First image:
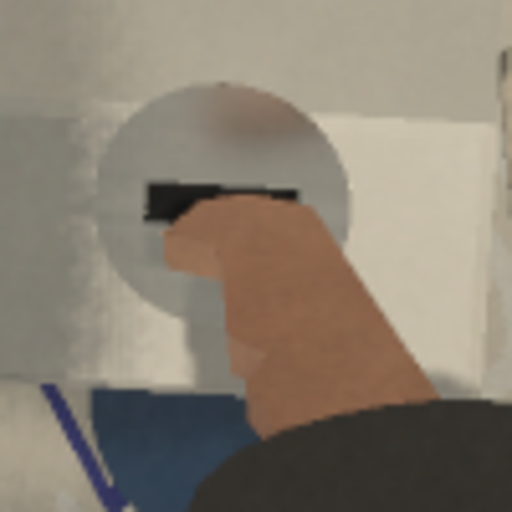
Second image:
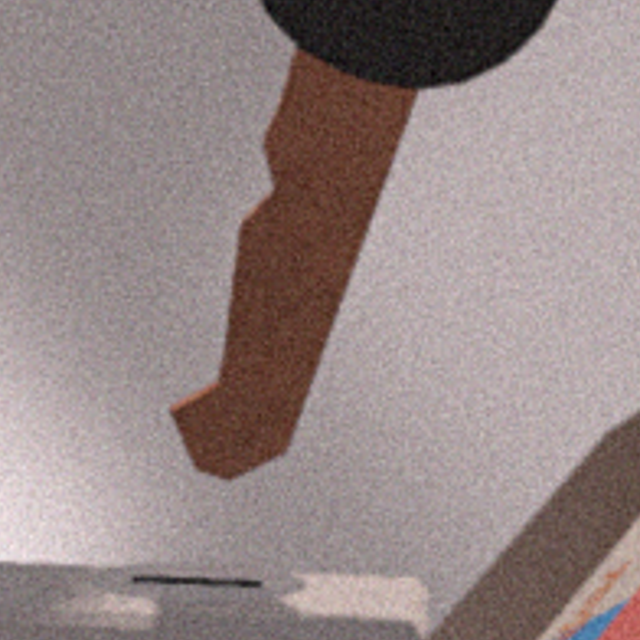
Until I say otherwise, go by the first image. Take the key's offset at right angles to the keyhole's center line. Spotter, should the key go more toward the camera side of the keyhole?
No
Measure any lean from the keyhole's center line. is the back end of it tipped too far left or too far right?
right
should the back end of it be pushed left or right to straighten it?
left
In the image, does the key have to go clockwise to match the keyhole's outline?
Yes.
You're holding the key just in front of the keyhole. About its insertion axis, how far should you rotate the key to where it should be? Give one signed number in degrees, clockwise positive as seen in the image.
+7°
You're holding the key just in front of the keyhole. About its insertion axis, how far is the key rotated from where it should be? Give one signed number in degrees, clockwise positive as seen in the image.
-7°
